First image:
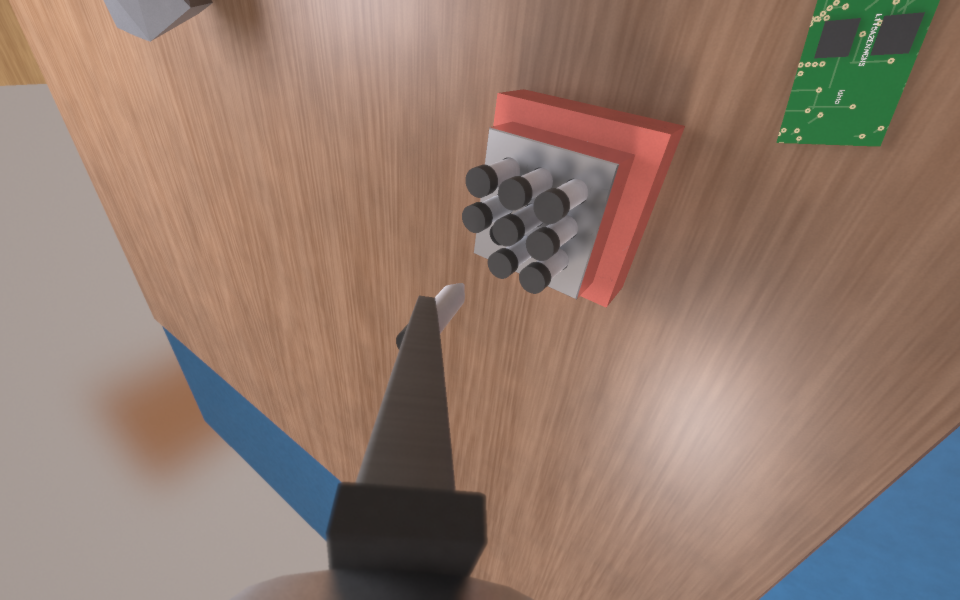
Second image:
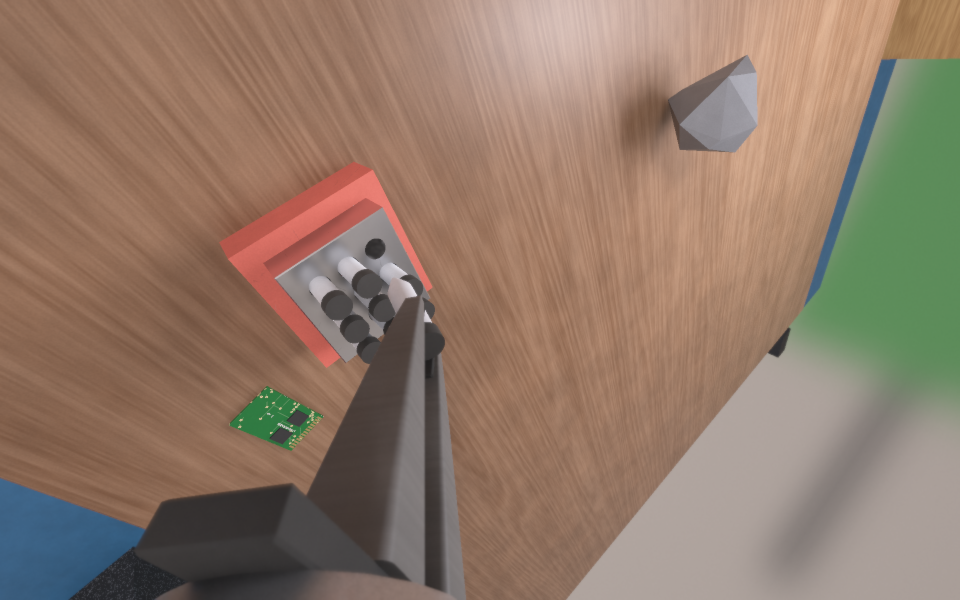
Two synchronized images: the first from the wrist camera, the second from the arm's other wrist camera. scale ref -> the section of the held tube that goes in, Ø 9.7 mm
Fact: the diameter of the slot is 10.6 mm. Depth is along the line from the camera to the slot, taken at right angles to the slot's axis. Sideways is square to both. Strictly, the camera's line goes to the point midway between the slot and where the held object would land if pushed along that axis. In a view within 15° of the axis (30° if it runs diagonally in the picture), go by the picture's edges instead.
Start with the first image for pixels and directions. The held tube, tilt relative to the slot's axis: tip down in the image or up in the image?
Up
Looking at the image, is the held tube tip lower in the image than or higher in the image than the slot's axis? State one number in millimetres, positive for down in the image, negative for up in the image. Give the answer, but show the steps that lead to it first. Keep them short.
Tip at [461, 285], slot at [498, 234]
Gap along the axis ≈ 38.9 mm
Pushed straight in, it lands at [511, 252]
Its miss has a component of 21.2 px down in the image
Scale that way ≈ 2.14 px/mm
Offset = 21.2 / 2.14 = 9.9 mm
Final answer: 9.9
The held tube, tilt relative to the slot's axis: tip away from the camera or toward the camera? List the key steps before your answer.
Tip at [461, 285]
20 mm back along its center line: [440, 311]
If it were straight, that would be at [429, 307]
The difference has a component of 6.2 px toward the camera
At about 1.73 px/mm, that's 6.2 / 1.73 = 3.6 mm
Its back end leans asin(3.6 / 20) = 10° that way, so its tip points away from the camera
Final answer: Away
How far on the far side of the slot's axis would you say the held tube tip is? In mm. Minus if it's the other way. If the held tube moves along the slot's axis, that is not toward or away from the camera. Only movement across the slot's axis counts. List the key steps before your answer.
The first image: tip at [461, 285], slot at [498, 234]
The second image: tip at [394, 279], slot at [375, 248]
Let g be the gap along the axis, d the offset away from the first image's camera, and s the offset downward in the first image
s ≈ 9.9 mm
In the first image it looks 22.8 mm out along the axis: 0.62 g + 0.79 d - 0.03 s = 22.8
In the second image it looks 12.9 mm out along the axis: 0.51 g - 0.39 d - 0.76 s = 12.9
Solving: g = 39.0 mm, d = -1.4 mm
Final answer: -1.4
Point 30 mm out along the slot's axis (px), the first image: [460, 257]
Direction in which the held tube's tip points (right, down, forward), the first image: [0.37, -0.49, 0.79]
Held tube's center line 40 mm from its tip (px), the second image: [426, 343]
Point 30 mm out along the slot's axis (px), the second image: [405, 270]
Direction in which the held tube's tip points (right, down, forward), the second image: [-0.40, -0.55, 0.74]
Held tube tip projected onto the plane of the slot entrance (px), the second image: [355, 249]
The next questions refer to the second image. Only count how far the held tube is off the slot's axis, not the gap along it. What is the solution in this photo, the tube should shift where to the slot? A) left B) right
B
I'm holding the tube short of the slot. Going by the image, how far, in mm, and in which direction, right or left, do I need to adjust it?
9.7 mm, right
